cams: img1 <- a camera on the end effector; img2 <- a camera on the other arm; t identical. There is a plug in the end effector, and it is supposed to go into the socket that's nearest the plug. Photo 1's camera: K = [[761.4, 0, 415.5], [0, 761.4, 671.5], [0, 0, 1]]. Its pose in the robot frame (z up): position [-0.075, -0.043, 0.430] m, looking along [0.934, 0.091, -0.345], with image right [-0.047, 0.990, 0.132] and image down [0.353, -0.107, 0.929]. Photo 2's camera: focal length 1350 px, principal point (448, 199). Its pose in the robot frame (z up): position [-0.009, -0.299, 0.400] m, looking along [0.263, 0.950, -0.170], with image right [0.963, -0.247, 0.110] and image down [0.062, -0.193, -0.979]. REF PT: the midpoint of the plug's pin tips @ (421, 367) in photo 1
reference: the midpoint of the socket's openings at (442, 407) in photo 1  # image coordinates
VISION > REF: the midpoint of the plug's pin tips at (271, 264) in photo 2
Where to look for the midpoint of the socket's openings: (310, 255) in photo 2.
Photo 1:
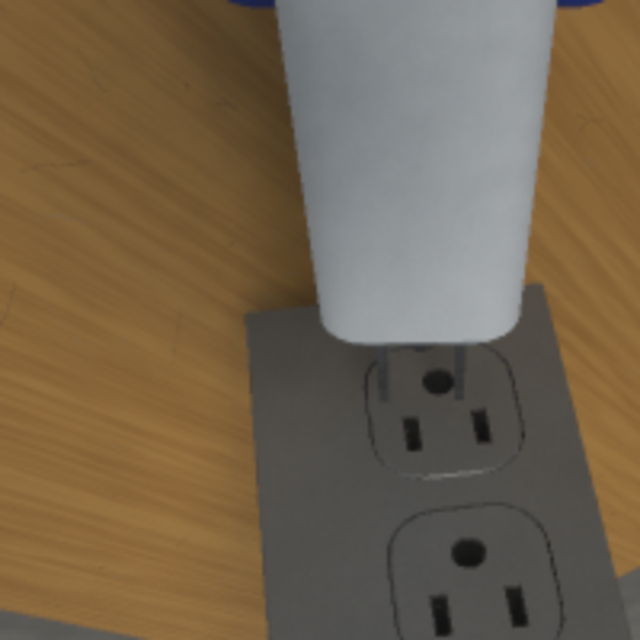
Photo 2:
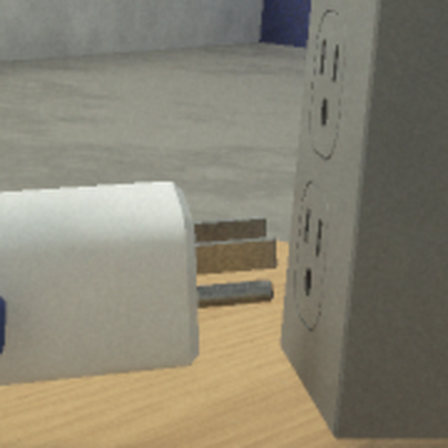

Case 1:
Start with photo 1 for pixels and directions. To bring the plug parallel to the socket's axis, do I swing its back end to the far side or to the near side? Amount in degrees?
7° to the near side

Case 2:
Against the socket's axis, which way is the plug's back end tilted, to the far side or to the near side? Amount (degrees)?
7° to the far side

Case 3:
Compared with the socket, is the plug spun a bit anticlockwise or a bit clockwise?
clockwise

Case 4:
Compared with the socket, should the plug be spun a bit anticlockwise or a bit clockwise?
anticlockwise

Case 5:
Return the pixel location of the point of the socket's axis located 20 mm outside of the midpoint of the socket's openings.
(447, 322)

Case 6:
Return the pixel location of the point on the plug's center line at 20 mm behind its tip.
(419, 259)

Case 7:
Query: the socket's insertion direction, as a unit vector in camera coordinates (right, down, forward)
[0.00, 0.35, 0.94]

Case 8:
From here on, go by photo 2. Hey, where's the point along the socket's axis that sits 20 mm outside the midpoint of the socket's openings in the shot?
(216, 251)

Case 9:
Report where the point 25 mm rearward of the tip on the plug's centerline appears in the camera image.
(149, 275)

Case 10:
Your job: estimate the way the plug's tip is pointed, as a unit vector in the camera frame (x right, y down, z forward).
[0.96, -0.07, 0.28]

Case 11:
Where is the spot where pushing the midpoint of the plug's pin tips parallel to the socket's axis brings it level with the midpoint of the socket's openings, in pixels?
(313, 266)

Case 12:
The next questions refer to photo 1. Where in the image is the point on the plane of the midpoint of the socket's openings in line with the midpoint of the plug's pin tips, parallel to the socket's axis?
(420, 402)

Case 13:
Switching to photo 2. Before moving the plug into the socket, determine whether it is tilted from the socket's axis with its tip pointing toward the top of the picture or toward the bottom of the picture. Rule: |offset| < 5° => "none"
up
